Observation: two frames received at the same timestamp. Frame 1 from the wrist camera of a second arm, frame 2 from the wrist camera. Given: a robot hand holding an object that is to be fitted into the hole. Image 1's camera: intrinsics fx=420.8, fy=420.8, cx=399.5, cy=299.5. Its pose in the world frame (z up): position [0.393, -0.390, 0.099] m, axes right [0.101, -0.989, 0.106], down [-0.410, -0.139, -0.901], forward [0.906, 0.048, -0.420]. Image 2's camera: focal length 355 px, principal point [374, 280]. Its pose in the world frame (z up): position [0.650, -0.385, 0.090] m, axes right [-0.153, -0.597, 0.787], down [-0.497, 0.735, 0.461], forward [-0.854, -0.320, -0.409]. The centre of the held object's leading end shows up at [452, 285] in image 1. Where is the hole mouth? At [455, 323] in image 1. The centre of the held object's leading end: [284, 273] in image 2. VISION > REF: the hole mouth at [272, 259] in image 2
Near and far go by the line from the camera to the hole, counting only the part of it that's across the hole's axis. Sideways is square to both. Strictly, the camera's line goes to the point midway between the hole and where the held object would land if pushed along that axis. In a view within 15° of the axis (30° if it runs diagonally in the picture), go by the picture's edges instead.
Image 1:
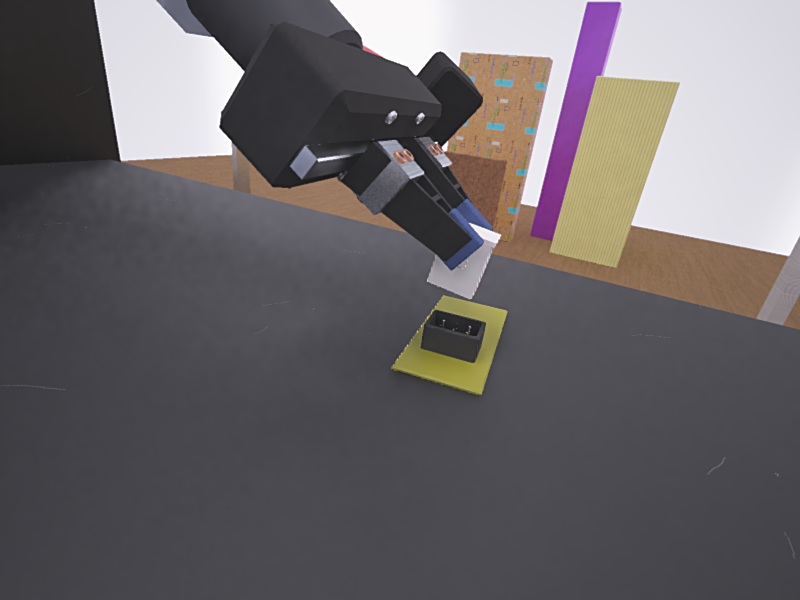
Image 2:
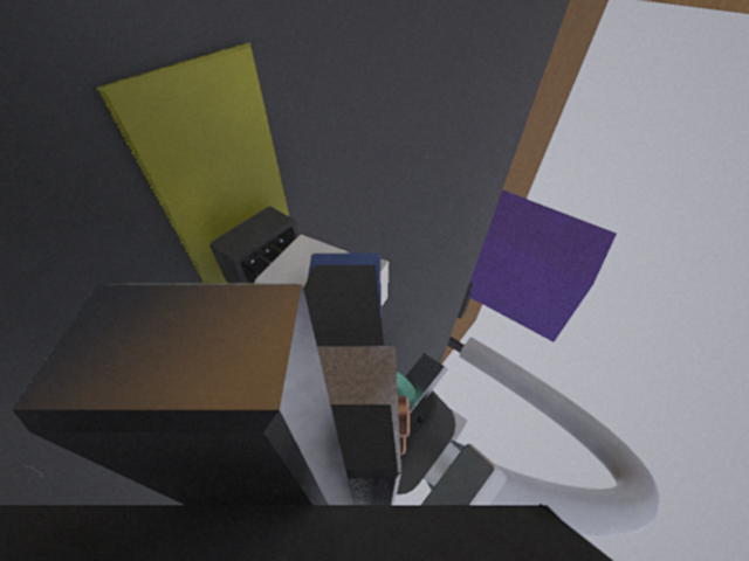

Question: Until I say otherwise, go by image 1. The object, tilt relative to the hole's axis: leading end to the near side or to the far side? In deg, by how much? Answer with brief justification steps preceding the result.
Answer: If it were straight, the object would be seen about 68° from end-on
It's seen about 67° from end-on
Its tail end leans 68 - 67 = 1° to the near side, so its leading end points to the far side
Answer: 1° to the far side
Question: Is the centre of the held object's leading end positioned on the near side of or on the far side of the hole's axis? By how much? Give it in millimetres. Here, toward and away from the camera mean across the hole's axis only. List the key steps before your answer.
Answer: Image 1: leading end at [452, 285], hole at [455, 323]
Image 2: leading end at [284, 273], hole at [272, 259]
Let g be the gap along the axis, d the offset away from image 1's camera, and s the offset to the right in image 1
s ≈ -4.6 mm
In image 1 it looks 16.3 mm out along the axis: 0.89 g + 0.45 d + 0.01 s = 16.3
In image 2 it looks 4.8 mm out along the axis: 0.77 g - 0.6 d + 0.21 s = 4.8
Solving: g = 14.1 mm, d = 8.5 mm
Answer: 8.5 mm to the far side
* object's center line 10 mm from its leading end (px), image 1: [459, 265]
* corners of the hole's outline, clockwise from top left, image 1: [437, 311], [482, 322], [476, 336], [428, 324]
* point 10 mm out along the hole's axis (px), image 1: [459, 303]
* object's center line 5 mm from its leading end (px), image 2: [298, 279]
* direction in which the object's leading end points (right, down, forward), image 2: [-0.88, -0.34, 0.32]
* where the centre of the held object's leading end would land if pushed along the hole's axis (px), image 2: [252, 252]
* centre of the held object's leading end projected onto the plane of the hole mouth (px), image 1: [447, 313]
